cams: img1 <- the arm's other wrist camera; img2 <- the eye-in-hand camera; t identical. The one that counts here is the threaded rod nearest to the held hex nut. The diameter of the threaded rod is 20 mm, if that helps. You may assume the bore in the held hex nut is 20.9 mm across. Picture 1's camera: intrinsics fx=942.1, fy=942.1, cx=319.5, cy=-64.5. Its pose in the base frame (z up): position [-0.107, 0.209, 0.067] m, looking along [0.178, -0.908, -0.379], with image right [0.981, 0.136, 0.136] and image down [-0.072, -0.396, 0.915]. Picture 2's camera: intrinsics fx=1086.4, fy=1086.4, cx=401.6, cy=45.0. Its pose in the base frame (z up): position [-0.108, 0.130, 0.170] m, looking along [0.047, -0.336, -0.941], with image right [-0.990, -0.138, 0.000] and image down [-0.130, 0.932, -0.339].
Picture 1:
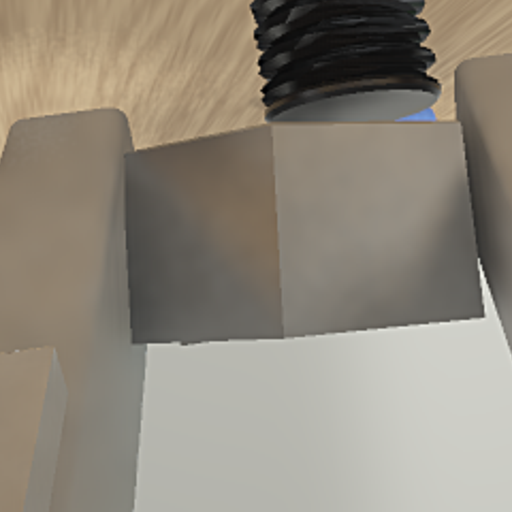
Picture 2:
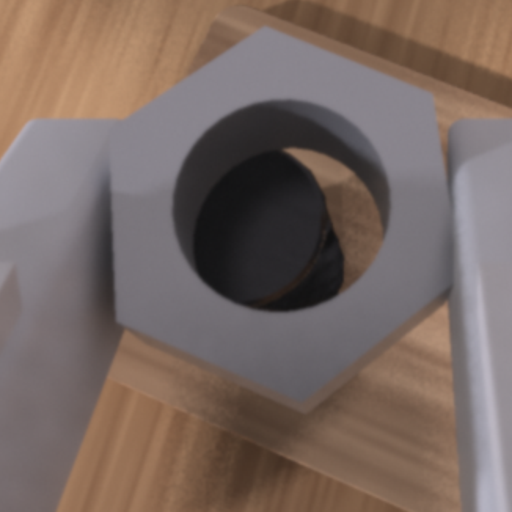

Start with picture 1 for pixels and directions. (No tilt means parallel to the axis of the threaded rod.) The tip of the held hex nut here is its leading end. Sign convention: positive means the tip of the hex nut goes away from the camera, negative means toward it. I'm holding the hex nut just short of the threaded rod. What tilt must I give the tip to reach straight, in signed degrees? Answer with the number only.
2.2

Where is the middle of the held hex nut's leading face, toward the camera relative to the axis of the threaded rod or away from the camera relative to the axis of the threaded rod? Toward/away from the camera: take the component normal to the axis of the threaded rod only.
Toward

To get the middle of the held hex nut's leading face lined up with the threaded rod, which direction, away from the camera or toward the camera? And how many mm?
2.9 mm away

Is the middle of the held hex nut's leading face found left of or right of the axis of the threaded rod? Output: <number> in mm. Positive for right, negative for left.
-5.7

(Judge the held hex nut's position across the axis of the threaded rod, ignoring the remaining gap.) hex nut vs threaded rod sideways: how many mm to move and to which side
5.7 mm, right
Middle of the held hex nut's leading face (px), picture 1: x=304, y=147
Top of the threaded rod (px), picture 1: x=353, y=112
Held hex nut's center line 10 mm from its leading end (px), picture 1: x=310, y=249
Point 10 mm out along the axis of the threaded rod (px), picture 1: x=368, y=207
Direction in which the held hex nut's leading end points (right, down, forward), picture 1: [-0.07, -0.94, 0.34]
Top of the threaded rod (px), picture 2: x=241, y=220
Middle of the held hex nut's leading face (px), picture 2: x=288, y=239
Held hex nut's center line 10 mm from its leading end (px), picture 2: x=285, y=218
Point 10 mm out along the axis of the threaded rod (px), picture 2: x=228, y=203
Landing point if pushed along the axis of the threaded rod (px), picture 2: x=291, y=244
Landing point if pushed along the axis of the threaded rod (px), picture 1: x=299, y=114

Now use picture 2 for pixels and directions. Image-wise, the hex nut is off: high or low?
Low

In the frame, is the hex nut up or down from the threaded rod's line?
It's down from the line in the frame.

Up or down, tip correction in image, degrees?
Up 2.3°

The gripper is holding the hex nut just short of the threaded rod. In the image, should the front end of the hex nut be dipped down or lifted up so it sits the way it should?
up
